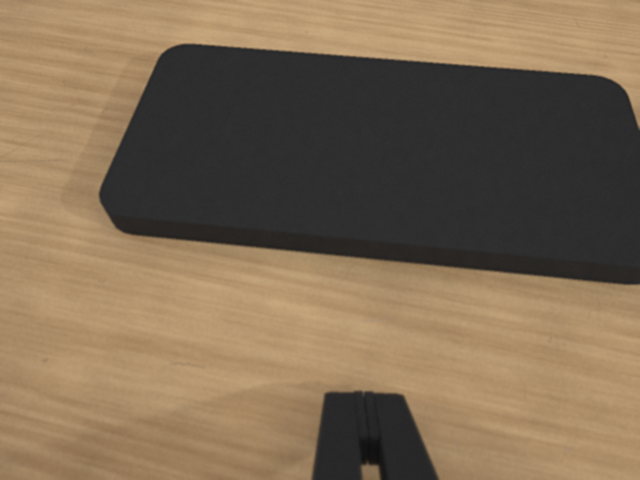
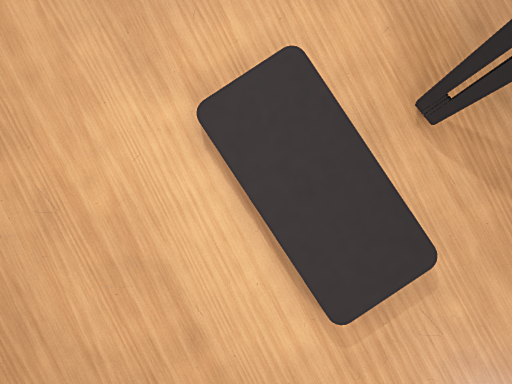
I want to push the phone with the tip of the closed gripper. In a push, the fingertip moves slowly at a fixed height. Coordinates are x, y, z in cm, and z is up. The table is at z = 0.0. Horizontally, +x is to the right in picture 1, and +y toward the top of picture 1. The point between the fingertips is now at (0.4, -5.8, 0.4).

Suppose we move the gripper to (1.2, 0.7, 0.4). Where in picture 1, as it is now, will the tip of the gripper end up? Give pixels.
(377, 183)

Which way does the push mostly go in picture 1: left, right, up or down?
up

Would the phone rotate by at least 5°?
No
